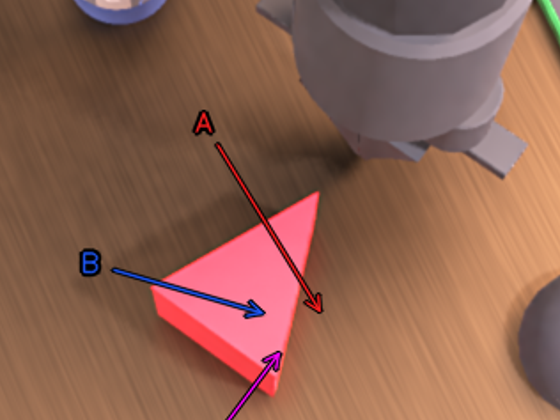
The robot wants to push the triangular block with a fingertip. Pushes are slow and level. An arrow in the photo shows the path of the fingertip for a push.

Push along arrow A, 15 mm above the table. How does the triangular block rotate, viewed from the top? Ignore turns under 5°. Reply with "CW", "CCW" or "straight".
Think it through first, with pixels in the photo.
The push goes from (217, 144) to (319, 310).
In the photo, it goes mostly down.
The center of mass is at (248, 298). Projected to the push's height, it's at (248, 303).
The push's line passes right of the center of mass.
Pushing down, right of the center of mass, turns it clockwise.
Answer: CW
